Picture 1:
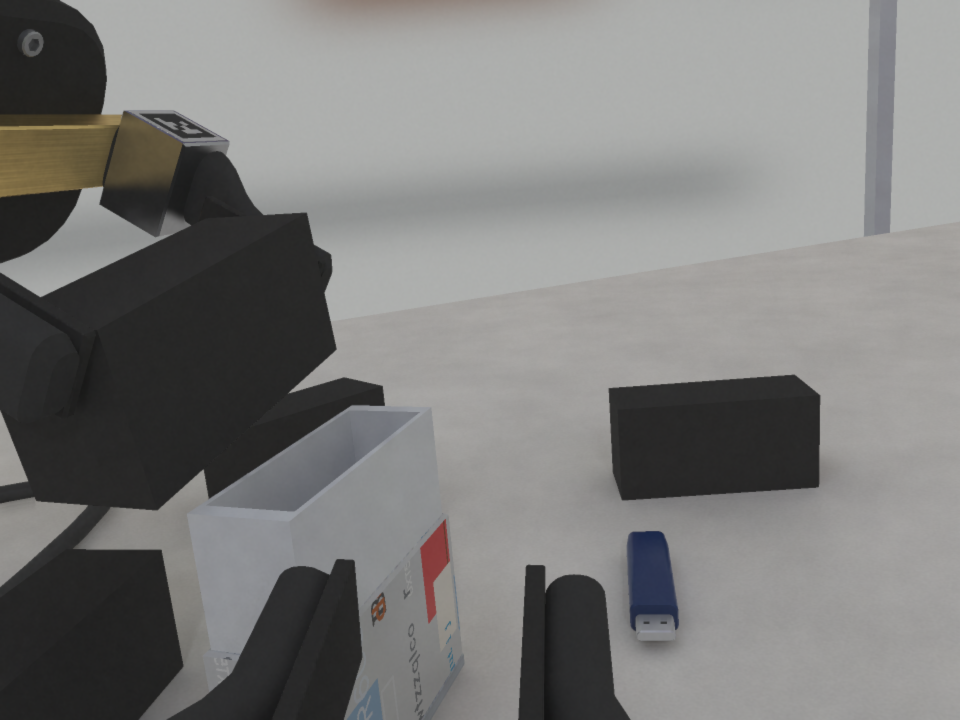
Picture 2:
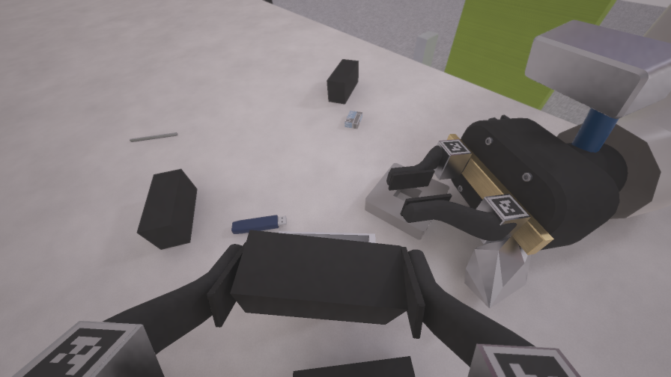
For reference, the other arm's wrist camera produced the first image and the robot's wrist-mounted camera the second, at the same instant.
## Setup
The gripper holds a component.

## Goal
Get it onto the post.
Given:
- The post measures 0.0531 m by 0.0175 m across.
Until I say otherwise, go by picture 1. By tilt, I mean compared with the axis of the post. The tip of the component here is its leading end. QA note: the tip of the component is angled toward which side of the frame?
Right
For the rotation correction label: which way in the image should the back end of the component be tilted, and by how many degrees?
Right, 5°
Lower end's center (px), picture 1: (207, 416)
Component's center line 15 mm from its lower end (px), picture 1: (184, 339)
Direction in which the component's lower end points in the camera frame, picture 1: [0.13, 0.91, 0.39]
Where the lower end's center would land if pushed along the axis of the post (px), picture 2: (320, 294)
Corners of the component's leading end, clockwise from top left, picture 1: (36, 502), (241, 350), (337, 350), (157, 511)
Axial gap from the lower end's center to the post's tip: 6.0 mm
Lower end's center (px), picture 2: (319, 290)
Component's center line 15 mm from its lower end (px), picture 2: (321, 279)
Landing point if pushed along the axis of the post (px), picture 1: (212, 447)
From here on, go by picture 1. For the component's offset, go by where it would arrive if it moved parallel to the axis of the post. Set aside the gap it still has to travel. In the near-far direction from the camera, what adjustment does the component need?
Move it nearer the camera.
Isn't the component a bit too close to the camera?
No
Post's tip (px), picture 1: (326, 452)
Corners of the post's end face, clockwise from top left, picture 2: (278, 231), (375, 233), (376, 265), (272, 261)
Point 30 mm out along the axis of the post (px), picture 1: (303, 280)
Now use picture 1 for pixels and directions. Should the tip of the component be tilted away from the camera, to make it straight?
No
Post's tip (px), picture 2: (325, 247)
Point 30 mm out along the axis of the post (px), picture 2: (319, 217)
